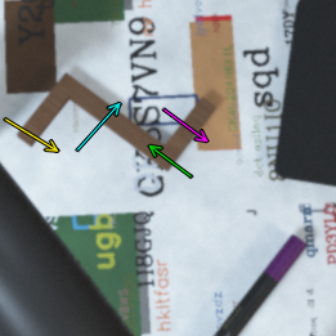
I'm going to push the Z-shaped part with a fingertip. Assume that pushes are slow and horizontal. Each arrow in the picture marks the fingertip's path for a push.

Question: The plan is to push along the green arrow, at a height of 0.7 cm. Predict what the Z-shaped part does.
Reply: It slides along with almost no turn.
